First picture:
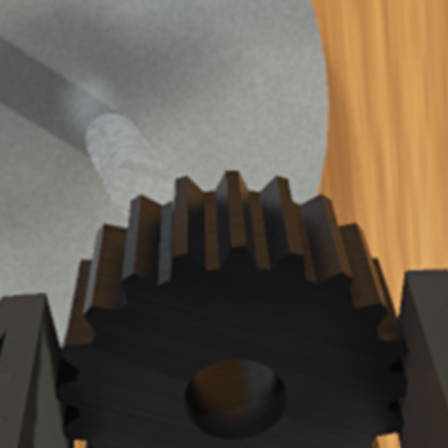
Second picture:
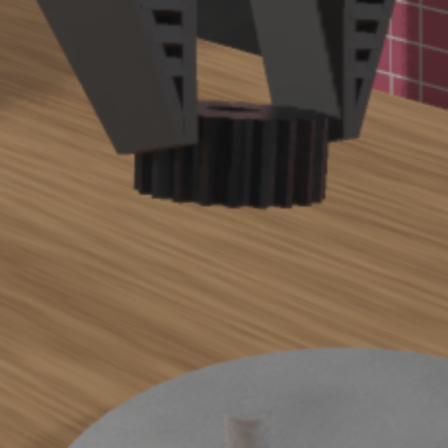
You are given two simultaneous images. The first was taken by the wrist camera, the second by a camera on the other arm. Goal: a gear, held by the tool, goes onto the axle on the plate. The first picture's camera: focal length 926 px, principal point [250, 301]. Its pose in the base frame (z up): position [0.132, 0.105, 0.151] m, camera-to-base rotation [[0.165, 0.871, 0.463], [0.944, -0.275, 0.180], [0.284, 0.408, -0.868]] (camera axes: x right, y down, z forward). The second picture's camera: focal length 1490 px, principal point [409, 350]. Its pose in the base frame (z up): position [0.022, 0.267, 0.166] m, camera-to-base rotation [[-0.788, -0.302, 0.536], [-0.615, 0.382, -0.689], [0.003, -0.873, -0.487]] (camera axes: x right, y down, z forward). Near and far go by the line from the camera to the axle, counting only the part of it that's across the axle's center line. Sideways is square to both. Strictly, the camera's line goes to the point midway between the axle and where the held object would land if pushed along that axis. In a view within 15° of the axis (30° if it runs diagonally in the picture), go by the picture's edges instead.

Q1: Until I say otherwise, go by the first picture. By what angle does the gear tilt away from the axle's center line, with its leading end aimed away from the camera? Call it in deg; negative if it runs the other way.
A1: -1
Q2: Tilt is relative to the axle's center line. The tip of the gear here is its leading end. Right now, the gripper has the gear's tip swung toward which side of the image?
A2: Right
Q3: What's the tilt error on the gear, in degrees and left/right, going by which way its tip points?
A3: 16° right
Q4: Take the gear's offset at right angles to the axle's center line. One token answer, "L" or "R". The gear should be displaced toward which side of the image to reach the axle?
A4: L
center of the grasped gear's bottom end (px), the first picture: [229, 312]
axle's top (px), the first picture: [141, 188]
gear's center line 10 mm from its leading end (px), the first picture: [234, 380]
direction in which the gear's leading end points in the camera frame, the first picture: [-0.06, -0.55, 0.83]
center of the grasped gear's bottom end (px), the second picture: [230, 193]
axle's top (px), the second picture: [248, 407]
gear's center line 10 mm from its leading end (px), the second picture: [233, 127]
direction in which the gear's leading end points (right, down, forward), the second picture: [-0.07, 0.97, 0.24]
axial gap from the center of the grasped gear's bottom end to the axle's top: 38.4 mm
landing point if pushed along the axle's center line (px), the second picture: [243, 409]
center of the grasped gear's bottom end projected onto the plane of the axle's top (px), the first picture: [150, 187]
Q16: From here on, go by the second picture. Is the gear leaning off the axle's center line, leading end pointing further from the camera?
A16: no
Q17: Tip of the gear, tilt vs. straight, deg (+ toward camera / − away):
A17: 15°
